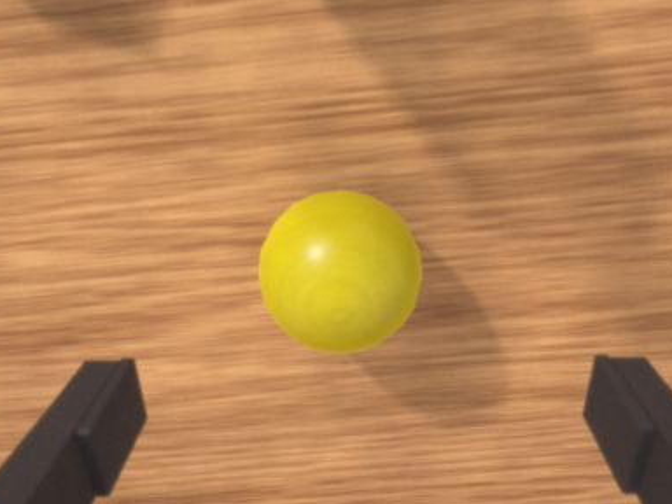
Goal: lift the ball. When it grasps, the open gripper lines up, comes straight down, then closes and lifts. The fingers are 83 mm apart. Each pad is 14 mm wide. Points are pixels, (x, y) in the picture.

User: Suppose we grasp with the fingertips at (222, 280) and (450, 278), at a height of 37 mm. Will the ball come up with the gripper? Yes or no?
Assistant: Yes
